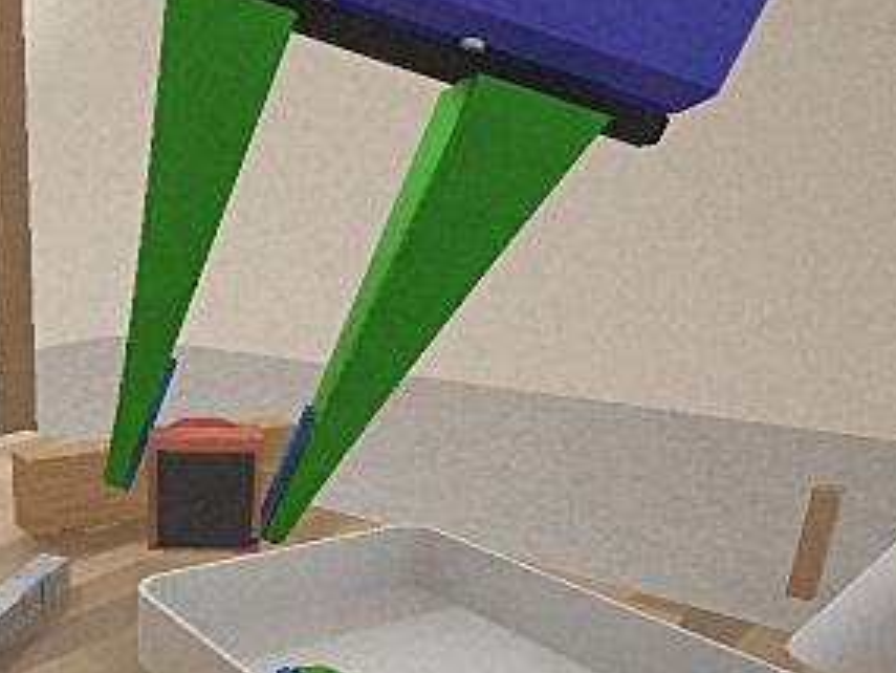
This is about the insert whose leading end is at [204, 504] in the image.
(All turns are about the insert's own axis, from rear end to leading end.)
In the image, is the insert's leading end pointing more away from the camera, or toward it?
toward
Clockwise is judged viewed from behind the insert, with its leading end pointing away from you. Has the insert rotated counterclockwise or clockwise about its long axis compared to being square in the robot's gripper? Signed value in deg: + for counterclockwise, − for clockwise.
-19
